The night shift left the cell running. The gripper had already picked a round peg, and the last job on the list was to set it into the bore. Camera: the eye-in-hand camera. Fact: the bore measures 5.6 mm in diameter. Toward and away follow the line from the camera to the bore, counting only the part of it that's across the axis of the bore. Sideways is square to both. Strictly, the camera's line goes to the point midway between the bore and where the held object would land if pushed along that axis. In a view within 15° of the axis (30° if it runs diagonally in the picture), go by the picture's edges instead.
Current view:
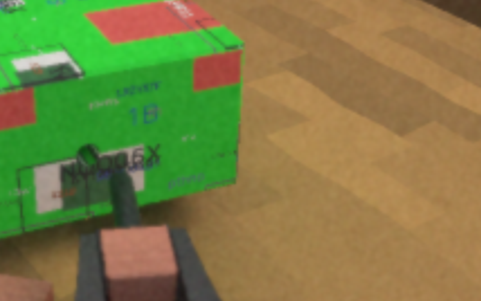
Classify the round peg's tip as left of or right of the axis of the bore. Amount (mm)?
2.4 mm right

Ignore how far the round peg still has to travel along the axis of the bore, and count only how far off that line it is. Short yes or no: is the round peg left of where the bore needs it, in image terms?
No

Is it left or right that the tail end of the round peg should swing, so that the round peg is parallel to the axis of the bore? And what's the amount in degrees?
14° right

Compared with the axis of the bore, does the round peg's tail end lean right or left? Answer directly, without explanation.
Left

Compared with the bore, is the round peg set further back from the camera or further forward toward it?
Further back

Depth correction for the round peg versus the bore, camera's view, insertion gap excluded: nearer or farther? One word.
nearer
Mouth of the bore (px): (87, 154)
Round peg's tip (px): (120, 182)
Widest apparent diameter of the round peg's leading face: 25 px
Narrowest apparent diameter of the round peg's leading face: 21 px
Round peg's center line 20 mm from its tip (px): (130, 236)
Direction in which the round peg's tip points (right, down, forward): [-0.06, -0.57, 0.82]

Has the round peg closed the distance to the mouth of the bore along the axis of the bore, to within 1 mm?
No
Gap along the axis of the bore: 8.2 mm
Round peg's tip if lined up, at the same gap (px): (100, 173)
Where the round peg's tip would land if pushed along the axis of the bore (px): (107, 163)
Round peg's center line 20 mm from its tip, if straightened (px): (157, 232)
